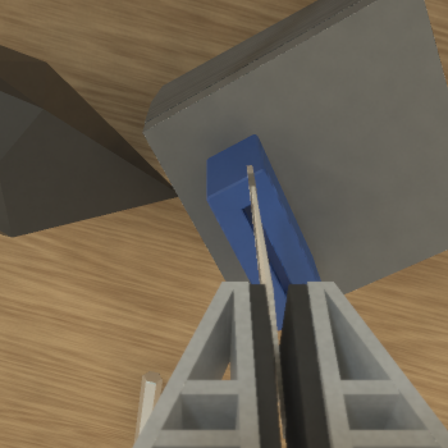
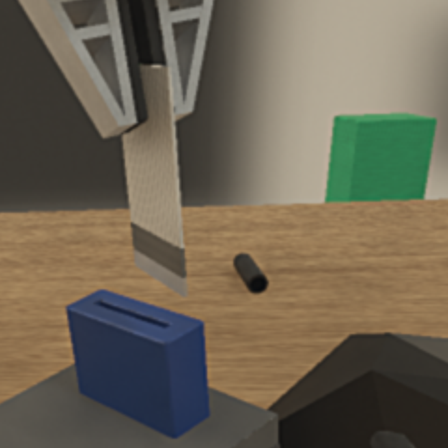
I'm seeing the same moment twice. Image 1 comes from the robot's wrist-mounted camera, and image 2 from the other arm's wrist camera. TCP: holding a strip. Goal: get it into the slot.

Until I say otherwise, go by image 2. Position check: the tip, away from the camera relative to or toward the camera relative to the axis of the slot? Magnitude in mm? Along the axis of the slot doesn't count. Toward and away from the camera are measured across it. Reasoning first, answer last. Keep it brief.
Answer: Image 2: tip at [159, 280], slot at [130, 312]
Image 1: tip at [256, 228], slot at [271, 257]
Let g be the gap along the axis, d the offset away from image 2's camera, and s the offset to the right in image 2
s ≈ 7.0 mm
In image 2 it looks 6.1 mm out along the axis: 0.9 g + 0.43 d - 0.01 s = 6.1
In image 1 it looks -5.4 mm out along the axis: 0.43 g + 0.78 d - 0.45 s = -5.4
Solving: g = 11.2 mm, d = -9.0 mm
Final answer: 9.0 mm toward

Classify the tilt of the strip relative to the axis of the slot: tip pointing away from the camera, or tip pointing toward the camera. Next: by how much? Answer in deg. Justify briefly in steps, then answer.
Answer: If it were straight, the strip would be seen about 67° from end-on
It's seen about 68° from end-on
Its back end leans 68 - 67 = 1° away from the camera, so its tip points toward the camera
Final answer: 1 deg toward

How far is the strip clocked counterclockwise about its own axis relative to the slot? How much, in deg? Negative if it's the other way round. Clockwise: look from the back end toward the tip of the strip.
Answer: -19

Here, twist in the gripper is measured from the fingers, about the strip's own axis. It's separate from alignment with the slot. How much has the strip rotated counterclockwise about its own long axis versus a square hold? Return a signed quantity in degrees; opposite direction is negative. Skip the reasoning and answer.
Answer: 9

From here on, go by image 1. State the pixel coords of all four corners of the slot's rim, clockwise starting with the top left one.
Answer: [241, 209], [252, 204], [299, 300], [289, 304]

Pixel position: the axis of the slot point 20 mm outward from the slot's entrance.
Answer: [282, 307]

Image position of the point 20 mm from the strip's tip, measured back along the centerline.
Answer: [264, 282]

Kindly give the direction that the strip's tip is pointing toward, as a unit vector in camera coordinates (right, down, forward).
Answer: [0.01, -0.59, 0.81]

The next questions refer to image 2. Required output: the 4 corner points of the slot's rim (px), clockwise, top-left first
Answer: [93, 303], [100, 299], [171, 323], [164, 327]

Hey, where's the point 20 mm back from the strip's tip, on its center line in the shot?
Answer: [151, 185]

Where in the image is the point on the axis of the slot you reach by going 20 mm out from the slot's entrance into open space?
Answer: [120, 229]

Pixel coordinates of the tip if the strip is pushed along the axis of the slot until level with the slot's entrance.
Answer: [164, 327]

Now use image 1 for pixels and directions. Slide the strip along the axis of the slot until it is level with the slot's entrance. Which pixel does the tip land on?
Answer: [252, 205]
